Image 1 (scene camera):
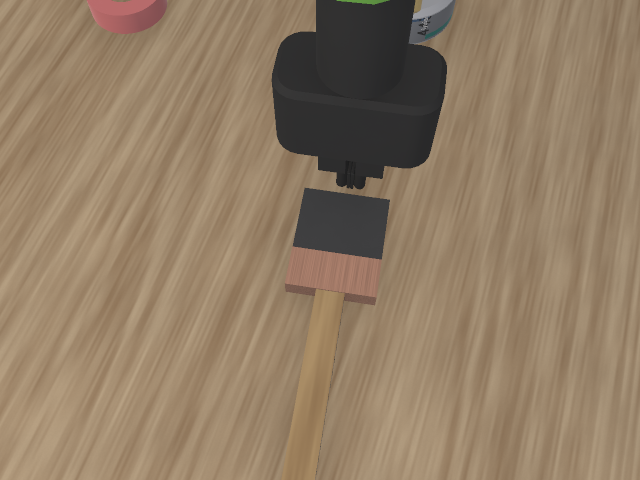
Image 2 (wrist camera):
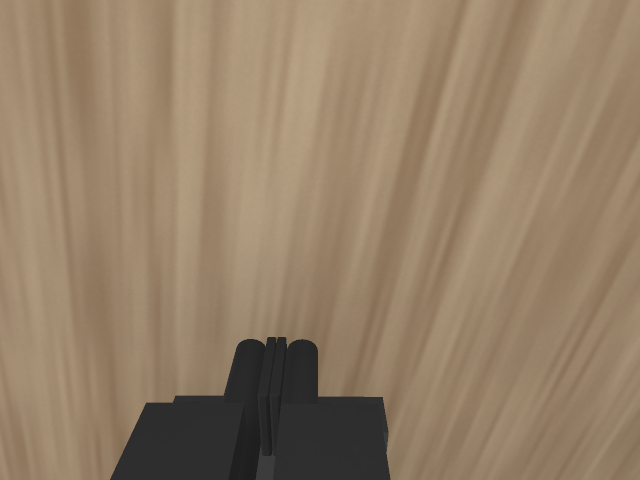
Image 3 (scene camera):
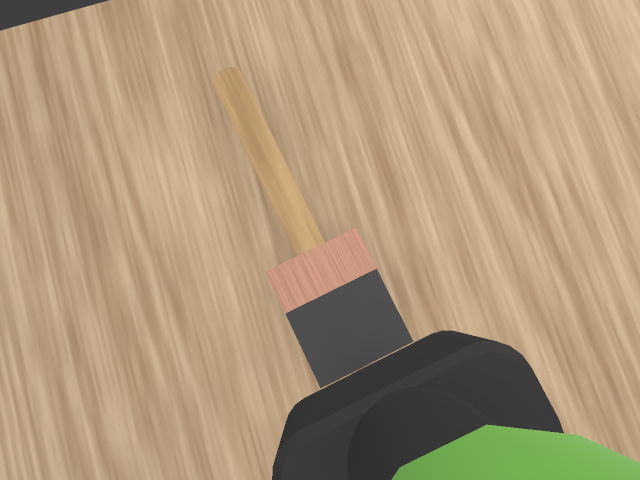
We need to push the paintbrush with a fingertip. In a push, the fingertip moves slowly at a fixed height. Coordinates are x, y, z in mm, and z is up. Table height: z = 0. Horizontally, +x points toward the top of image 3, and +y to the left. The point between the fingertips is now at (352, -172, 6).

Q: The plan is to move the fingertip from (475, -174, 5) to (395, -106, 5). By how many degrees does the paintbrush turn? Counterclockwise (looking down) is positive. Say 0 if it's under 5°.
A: 0
